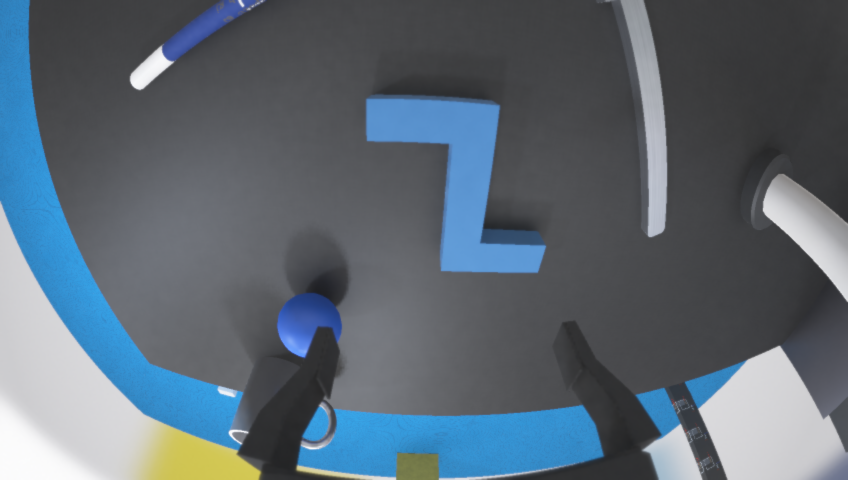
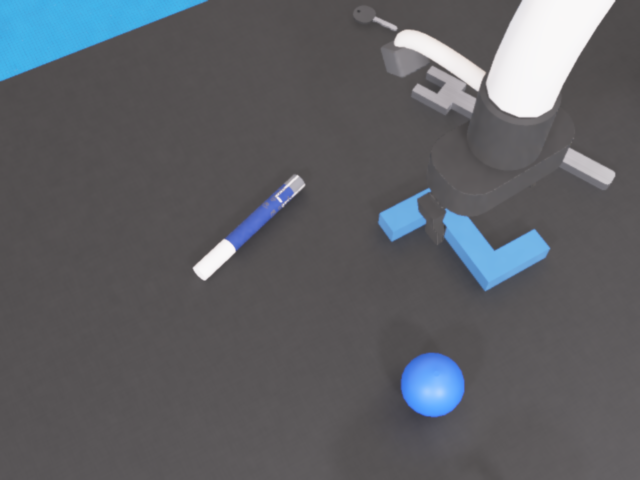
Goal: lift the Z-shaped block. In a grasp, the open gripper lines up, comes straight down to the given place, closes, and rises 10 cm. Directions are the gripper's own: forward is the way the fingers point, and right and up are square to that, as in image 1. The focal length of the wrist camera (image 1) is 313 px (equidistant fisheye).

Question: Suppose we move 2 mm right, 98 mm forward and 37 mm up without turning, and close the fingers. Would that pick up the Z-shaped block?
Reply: Yes

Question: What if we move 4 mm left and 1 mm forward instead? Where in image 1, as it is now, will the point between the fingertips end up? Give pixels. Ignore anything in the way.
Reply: [440, 340]

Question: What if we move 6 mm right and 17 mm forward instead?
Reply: [460, 310]

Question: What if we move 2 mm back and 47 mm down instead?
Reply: [445, 397]

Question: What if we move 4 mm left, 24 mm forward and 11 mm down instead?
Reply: [436, 317]

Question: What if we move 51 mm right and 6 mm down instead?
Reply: [560, 341]

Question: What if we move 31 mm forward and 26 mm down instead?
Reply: [443, 326]

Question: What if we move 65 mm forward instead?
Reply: [442, 250]

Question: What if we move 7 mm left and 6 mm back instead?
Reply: [433, 352]
